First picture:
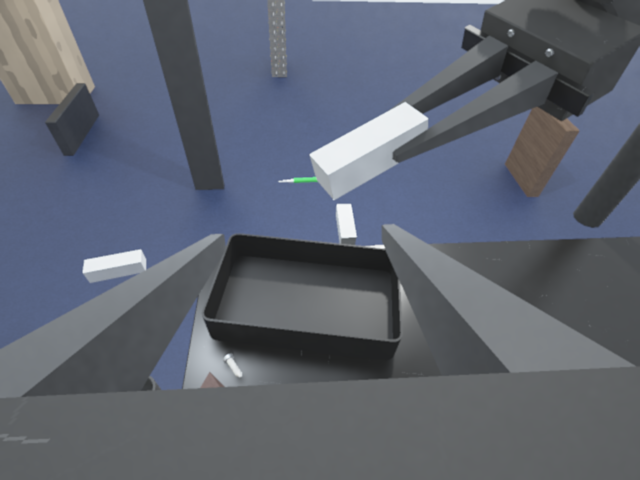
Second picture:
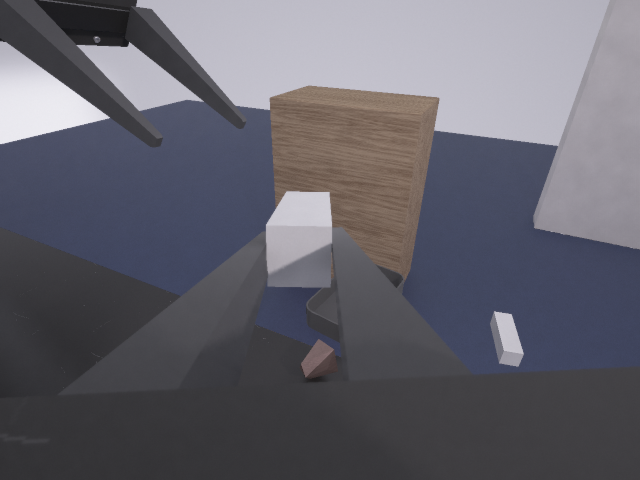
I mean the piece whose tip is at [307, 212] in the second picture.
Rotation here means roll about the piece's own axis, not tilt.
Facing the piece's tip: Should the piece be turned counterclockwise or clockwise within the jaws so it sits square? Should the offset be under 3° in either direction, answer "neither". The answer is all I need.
clockwise
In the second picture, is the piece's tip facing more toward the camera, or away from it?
away
